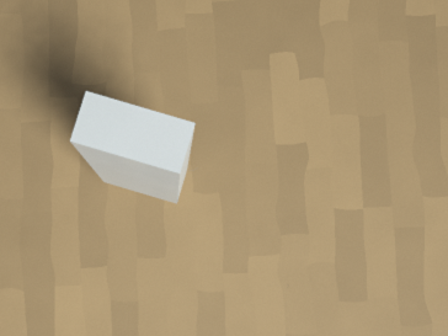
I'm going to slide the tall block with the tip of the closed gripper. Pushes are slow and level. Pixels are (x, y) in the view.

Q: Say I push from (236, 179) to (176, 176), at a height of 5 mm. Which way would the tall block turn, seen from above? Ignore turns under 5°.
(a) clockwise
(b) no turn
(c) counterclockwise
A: b
